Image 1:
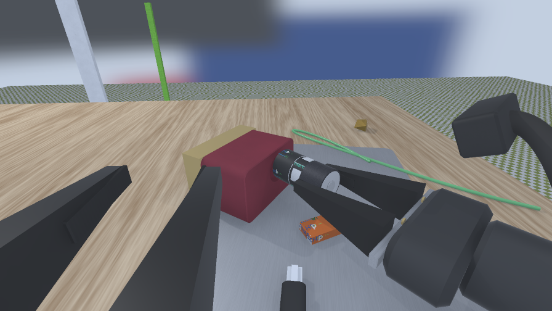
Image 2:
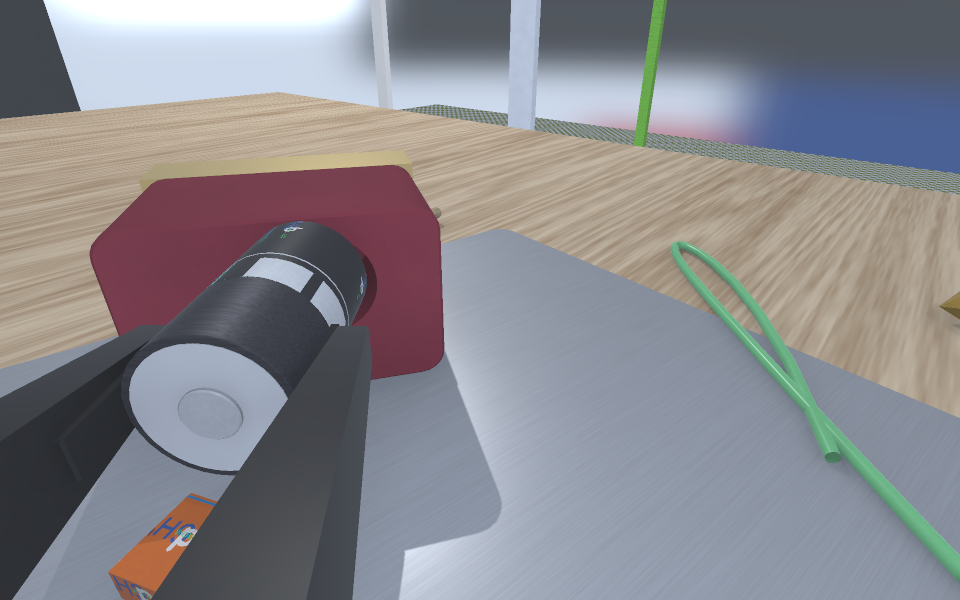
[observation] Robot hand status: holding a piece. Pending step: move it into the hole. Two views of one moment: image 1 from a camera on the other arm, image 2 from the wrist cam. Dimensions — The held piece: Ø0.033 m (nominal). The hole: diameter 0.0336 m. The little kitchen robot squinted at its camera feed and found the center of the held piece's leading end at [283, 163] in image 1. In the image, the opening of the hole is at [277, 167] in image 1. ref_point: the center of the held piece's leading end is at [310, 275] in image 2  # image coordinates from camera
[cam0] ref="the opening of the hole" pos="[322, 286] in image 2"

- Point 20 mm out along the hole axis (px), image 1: [293, 172]
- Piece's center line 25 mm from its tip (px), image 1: [300, 172]
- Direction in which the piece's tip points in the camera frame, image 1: [-0.68, -0.31, 0.67]
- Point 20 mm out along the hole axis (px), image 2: [323, 317]
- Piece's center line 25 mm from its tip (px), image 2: [280, 317]
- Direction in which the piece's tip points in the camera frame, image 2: [0.01, -0.46, 0.89]
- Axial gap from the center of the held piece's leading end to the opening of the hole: 9 mm
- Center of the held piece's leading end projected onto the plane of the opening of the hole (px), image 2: [310, 263]
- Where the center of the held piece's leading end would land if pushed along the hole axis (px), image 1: [276, 161]
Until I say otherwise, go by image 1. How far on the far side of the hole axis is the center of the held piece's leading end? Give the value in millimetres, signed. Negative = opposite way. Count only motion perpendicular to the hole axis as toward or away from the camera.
-7
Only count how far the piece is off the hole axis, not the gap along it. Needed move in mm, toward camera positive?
-7 mm
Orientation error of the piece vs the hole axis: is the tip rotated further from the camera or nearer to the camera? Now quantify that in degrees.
Further, 14°
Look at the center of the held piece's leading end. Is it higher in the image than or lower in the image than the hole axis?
Higher
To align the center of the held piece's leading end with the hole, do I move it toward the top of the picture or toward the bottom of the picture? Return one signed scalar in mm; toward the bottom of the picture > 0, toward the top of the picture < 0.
6
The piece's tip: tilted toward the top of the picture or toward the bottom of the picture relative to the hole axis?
Up
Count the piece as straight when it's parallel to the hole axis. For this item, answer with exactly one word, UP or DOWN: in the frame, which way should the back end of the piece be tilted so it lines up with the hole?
UP
